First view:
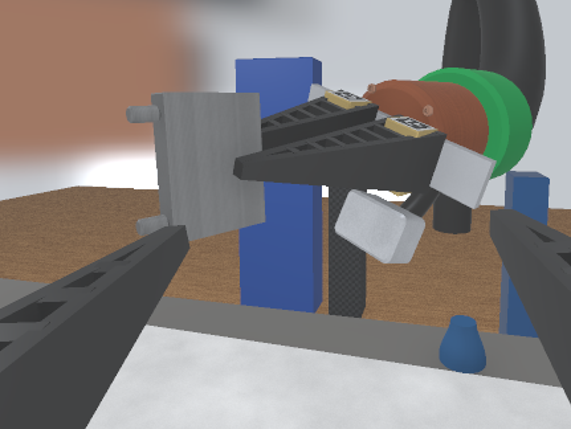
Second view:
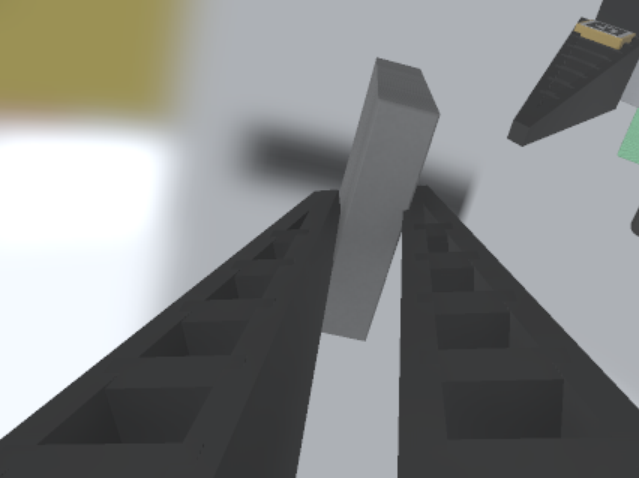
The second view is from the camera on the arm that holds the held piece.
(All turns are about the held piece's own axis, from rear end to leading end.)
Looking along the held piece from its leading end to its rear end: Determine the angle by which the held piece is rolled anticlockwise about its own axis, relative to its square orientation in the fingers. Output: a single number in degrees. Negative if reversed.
20
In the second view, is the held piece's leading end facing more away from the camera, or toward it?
away
